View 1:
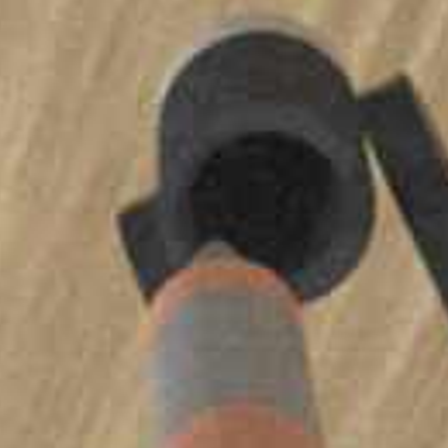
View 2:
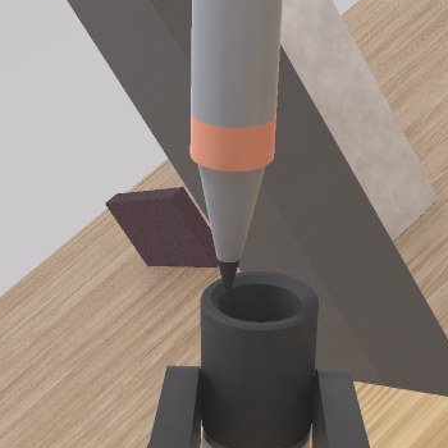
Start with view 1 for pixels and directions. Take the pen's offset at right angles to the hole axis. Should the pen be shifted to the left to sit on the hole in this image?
No
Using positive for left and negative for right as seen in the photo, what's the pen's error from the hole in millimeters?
+4 mm
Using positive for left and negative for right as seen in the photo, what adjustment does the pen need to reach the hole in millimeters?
-4 mm
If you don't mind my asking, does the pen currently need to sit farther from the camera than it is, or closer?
closer
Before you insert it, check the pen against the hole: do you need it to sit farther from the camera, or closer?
Closer
